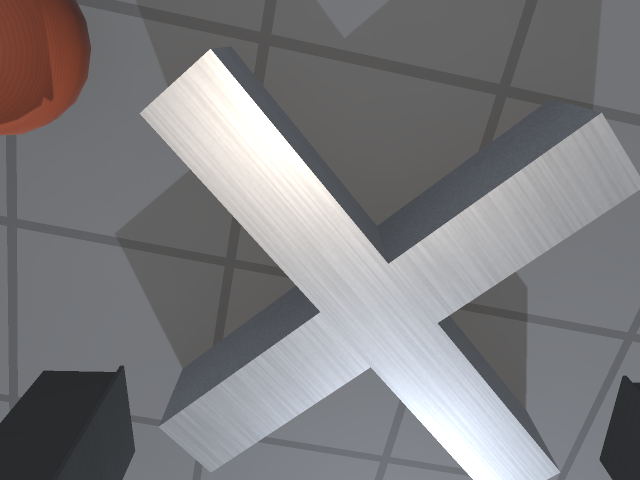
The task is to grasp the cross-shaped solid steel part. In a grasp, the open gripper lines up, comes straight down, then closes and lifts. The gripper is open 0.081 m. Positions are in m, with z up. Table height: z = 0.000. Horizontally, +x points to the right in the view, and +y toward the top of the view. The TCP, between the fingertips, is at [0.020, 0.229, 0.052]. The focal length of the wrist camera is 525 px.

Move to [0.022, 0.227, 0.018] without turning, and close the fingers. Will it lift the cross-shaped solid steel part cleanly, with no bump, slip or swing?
Yes
